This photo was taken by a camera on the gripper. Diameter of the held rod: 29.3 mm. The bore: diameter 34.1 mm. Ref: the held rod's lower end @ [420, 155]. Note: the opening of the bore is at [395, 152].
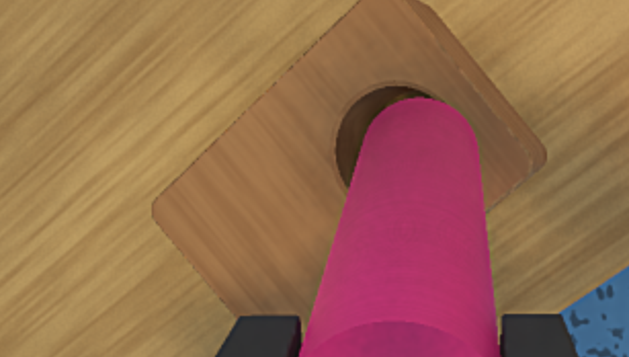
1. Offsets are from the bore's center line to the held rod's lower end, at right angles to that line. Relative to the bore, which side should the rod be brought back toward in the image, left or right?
Left
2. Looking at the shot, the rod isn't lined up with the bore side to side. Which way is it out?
Right
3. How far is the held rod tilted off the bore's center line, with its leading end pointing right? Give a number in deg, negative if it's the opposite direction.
-11
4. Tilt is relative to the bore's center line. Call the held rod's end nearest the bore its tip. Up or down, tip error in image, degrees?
Up 14°
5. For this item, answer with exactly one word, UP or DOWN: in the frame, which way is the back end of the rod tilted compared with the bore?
DOWN
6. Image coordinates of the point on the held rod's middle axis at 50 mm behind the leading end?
[413, 230]
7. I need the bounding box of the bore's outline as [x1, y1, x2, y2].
[334, 85, 459, 217]
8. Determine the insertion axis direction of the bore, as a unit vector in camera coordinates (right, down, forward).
[0.19, -0.21, 0.96]
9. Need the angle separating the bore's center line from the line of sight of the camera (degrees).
15°
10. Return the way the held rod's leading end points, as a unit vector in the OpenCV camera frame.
[-0.01, -0.45, 0.89]
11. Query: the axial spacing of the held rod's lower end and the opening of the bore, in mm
7.6 mm
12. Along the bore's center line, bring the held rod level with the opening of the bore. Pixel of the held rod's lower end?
[427, 154]
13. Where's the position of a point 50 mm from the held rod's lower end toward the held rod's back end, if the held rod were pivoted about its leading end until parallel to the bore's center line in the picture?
[362, 167]
